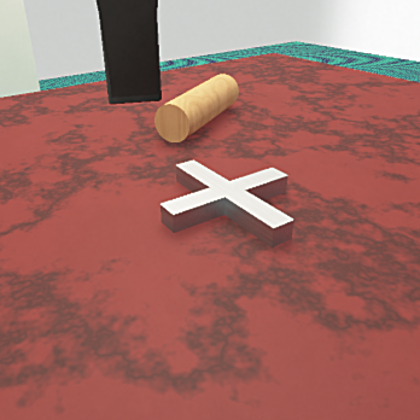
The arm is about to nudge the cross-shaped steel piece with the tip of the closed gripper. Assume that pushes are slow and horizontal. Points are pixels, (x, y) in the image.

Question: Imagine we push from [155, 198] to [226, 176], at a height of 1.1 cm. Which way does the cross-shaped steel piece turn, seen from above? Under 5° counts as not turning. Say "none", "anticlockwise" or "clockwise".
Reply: clockwise

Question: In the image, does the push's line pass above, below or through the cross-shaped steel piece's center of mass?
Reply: Above it

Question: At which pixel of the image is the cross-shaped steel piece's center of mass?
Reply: [227, 197]

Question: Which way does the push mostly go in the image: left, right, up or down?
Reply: right
